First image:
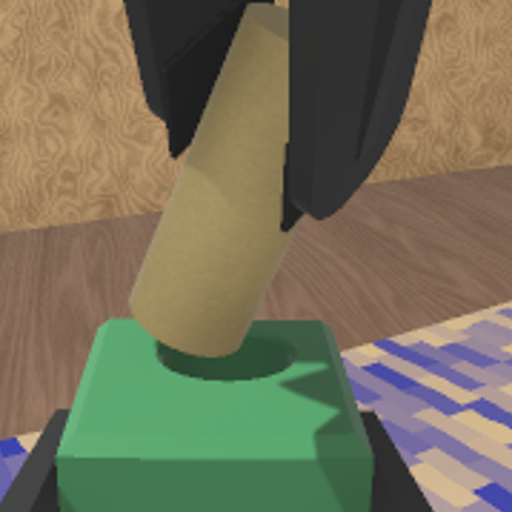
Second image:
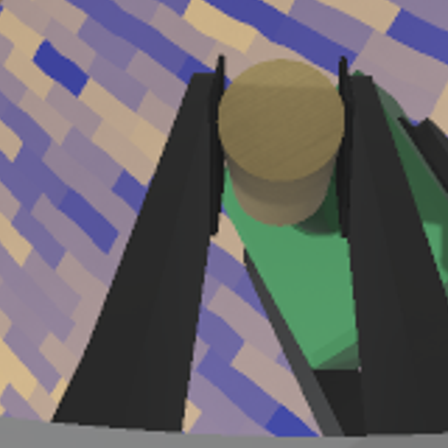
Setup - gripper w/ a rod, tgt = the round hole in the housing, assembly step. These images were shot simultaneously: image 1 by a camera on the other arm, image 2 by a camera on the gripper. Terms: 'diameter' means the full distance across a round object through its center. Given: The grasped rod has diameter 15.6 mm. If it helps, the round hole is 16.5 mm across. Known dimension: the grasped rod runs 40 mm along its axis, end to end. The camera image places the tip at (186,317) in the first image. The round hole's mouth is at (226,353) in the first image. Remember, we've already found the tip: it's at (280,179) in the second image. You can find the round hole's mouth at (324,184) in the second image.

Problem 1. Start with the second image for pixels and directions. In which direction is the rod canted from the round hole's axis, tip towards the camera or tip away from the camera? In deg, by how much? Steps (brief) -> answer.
Tip at (280,179)
30 mm back along its center line: (280,138)
If it were straight, that would be at (187,137)
The difference has a component of 73.7 px towards the camera
At about 6.38 px/mm, that's 73.7 / 6.38 = 11.6 mm
Its back end leans asin(11.6 / 30) = 23° that way, so its tip points away from the camera
Answer: 23° away

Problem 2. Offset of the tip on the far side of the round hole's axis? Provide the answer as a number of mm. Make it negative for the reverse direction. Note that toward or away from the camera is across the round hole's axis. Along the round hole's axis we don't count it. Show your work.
The second image: tip at (280,179), round hole at (324,184)
The first image: tip at (186,317), round hole at (226,353)
Let g be the gap along the axis, d the offset away from the second image's camera, and s the offset downward in the second image
s ≈ 2.3 mm
In the second image it looks 6.8 mm out along the axis: 0.42 g + 0.91 d - 0.02 s = 6.8
In the first image it looks 4.6 mm out along the axis: 0.93 g + 0.31 d - 0.2 s = 4.6
Solving: g = 3.5 mm, d = 5.9 mm
Answer: 5.9

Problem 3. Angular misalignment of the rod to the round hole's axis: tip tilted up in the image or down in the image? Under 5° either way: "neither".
down

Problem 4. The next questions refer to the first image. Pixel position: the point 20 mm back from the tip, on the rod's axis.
(244,185)

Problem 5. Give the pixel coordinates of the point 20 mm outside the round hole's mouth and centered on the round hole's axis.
(227,197)

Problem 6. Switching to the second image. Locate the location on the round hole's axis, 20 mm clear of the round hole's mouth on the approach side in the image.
(271,159)

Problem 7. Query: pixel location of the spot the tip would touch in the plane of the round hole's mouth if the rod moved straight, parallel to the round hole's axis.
(289,183)

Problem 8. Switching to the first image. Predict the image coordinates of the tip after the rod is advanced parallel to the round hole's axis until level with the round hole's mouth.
(187,342)

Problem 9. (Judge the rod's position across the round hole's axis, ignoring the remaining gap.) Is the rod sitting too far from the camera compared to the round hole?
Yes

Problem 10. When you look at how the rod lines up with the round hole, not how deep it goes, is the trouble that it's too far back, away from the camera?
Yes

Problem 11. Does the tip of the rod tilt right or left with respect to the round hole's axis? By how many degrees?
21° left

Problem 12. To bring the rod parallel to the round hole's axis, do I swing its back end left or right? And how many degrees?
21° left

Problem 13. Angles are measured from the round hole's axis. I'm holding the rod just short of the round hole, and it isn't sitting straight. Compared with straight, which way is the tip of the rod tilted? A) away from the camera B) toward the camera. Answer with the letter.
A

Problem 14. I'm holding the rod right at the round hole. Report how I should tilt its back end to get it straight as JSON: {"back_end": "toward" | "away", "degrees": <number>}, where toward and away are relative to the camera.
{"back_end": "away", "degrees": 14}
